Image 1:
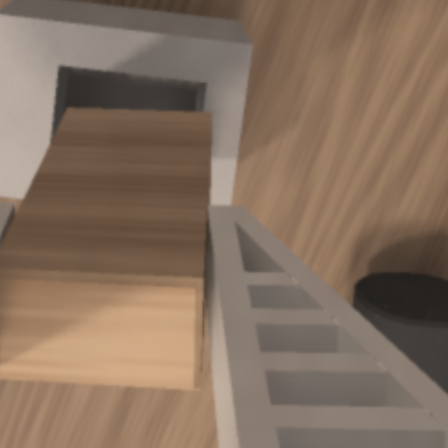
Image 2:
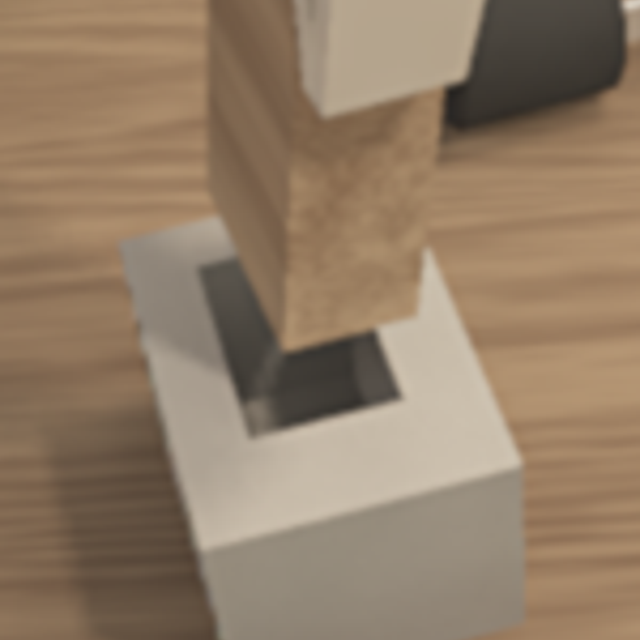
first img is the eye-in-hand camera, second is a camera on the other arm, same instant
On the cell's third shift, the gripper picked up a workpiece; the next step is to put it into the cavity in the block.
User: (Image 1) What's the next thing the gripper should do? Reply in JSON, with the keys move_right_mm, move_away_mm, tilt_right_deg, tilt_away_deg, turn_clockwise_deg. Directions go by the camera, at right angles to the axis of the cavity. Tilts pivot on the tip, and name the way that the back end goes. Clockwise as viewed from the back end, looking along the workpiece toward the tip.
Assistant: {"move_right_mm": -2.9, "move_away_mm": -3.0, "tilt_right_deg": 3, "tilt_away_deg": -7, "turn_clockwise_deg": 6}
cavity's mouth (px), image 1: [127, 119]
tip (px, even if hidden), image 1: [140, 148]
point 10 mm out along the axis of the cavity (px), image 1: [125, 133]
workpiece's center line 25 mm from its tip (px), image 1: [124, 211]
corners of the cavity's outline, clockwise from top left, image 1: [58, 65], [207, 82], [195, 172], [48, 155]
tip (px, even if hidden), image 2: [309, 257]
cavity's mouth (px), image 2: [296, 330]
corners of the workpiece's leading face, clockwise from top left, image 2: [217, 199], [327, 173], [406, 318], [289, 348]
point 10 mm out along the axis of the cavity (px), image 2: [287, 268]
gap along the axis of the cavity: 7.9 mm
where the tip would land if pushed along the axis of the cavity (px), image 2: [315, 306]
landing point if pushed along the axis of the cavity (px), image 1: [141, 136]

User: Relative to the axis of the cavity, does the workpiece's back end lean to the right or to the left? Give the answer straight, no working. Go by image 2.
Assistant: right

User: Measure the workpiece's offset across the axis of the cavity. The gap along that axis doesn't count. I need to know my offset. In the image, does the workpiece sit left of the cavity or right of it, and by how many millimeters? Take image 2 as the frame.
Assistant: Right of it, 2.5 mm

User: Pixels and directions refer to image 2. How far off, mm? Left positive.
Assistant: -2.5 mm
